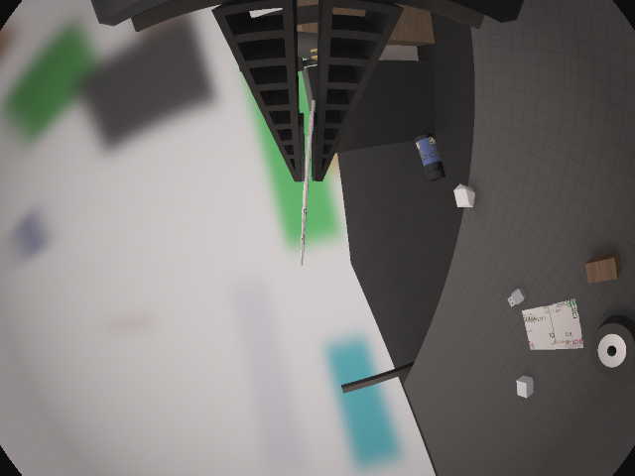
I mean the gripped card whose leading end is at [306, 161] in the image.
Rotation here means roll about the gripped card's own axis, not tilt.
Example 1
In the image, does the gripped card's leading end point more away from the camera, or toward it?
away
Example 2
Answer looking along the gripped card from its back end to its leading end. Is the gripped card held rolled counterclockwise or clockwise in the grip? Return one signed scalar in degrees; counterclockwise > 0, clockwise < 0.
-5
